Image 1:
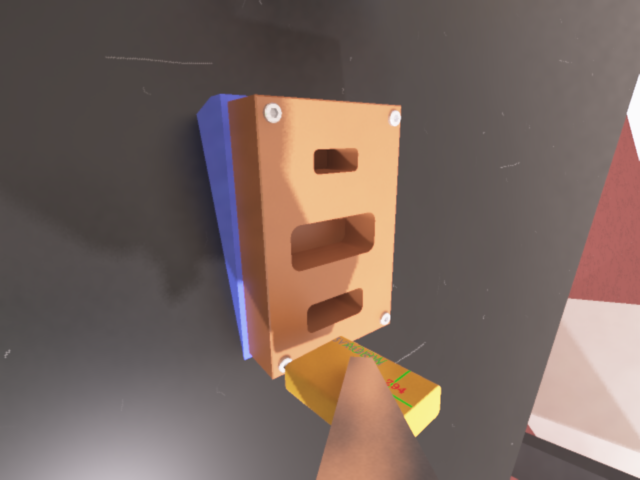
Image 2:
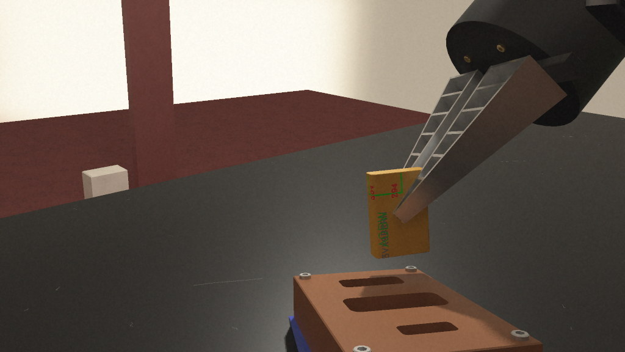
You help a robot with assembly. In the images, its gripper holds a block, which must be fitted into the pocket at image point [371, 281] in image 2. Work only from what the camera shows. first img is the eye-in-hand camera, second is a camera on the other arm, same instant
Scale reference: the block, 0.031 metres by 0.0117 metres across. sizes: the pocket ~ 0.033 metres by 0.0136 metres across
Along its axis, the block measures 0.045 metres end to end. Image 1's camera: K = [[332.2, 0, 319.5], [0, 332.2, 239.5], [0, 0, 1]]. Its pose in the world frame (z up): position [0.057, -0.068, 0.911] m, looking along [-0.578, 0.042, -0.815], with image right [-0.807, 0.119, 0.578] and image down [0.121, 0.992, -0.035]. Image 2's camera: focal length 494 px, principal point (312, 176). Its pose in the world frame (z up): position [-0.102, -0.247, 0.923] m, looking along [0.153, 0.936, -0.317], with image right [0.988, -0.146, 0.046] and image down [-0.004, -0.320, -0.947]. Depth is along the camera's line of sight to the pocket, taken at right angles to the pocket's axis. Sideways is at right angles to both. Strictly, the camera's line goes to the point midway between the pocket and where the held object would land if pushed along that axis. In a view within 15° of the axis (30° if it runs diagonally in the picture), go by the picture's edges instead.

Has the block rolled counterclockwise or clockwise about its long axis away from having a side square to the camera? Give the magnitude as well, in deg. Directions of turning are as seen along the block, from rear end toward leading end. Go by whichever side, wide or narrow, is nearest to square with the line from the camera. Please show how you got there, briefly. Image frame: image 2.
Across its leading end, its midline runs from (373, 256) to (426, 248)
Square to the camera, that would run from (371, 253) to (429, 251)
So it's rolled about 21° counterclockwise
Answer: Counterclockwise, 21°

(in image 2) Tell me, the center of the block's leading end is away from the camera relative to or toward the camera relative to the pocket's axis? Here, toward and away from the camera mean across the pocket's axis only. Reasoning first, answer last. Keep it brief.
Image 2: leading end at (400, 252), pocket at (371, 281)
Image 1: leading end at (316, 361), pocket at (336, 309)
Let g be the gap along the axis, d the offset away from image 2's camera, and s the offset to the right in image 2
s ≈ 15.2 mm
In image 2 it looks 16.0 mm out along the axis: 0.96 g + 0.27 d - 0.01 s = 16.0
In image 1 it looks 21.8 mm across the axis (down is positive): 0.94 d + 0.33 s = 21.8
Solving: g = 11.8 mm, d = 17.9 mm
Answer: Away

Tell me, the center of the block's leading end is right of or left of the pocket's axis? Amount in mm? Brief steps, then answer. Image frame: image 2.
Leading end at (400, 252), pocket at (371, 281)
Gap along the axis ≈ 11.7 mm
Pushed straight in, it lands at (400, 273)
Its miss has a component of 28.8 px right
Scale that way ≈ 1.9 px/mm
Offset = 28.8 / 1.9 = 15.2 mm
Answer: Right, 15.2 mm

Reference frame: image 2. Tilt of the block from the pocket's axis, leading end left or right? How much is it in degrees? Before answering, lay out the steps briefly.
Leading end at (400, 252)
30 mm back along its center line: (397, 198)
If it were straight, that would be at (400, 197)
The difference has a component of 3.0 px left
At about 1.88 px/mm, that's 3.0 / 1.88 = 1.6 mm
Its rear end leans asin(1.6 / 30) = 3° that way, so its leading end points right
Answer: Right, 3°

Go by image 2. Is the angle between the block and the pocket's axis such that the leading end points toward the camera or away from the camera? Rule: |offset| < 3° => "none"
Away
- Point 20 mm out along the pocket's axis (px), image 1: (368, 328)
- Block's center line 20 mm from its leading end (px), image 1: (352, 384)
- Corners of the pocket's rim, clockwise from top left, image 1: (306, 306), (363, 286), (362, 311), (307, 335)
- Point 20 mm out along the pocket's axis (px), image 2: (371, 243)
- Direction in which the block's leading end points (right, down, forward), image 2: [0.07, 0.99, 0.14]
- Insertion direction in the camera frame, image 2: [0.01, 1.00, 0.07]
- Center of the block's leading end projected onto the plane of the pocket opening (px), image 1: (300, 347)

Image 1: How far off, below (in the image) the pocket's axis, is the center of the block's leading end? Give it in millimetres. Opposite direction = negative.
22.6

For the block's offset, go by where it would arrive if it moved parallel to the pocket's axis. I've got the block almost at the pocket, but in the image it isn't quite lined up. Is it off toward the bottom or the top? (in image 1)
bottom
